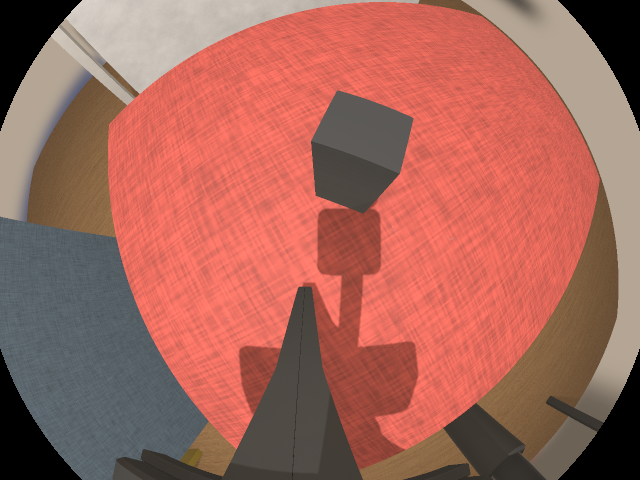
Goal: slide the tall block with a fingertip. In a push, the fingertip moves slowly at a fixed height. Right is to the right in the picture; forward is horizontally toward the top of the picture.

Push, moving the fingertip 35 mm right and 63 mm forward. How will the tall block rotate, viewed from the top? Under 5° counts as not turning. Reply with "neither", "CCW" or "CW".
CCW

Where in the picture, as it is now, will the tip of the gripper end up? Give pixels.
(359, 191)

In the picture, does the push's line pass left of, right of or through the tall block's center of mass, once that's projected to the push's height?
Right of it
